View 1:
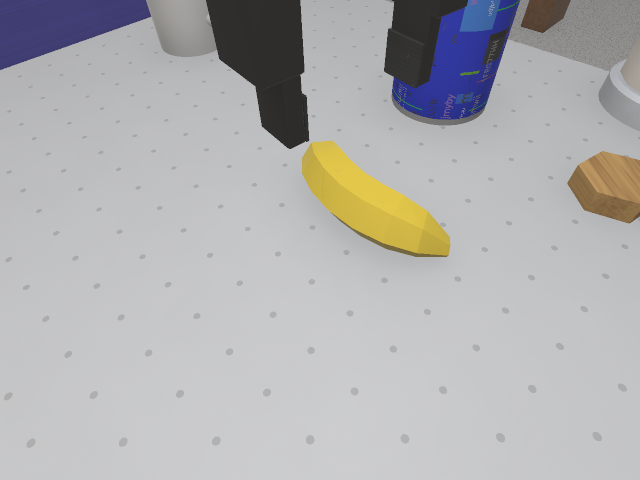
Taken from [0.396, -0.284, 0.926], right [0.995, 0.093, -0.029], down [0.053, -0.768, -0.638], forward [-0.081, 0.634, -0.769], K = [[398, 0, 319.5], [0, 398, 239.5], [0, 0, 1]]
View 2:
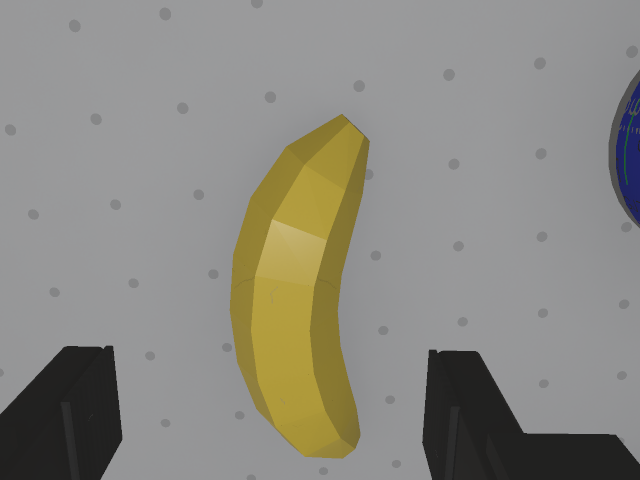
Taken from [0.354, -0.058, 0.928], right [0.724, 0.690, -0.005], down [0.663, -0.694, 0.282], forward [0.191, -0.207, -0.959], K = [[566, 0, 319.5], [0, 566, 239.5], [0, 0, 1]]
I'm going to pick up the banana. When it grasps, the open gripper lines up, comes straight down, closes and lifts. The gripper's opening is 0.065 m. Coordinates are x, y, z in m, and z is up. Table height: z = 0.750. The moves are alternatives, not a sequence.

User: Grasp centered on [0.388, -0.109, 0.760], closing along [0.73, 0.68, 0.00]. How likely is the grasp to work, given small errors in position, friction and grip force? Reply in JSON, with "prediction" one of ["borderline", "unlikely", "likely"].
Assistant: {"prediction": "likely"}

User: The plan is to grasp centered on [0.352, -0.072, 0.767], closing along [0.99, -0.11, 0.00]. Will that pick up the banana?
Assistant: No

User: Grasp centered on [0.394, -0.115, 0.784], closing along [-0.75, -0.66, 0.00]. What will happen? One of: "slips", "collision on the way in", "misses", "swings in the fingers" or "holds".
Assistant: misses

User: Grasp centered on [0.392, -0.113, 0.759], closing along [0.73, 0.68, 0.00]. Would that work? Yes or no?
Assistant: Yes
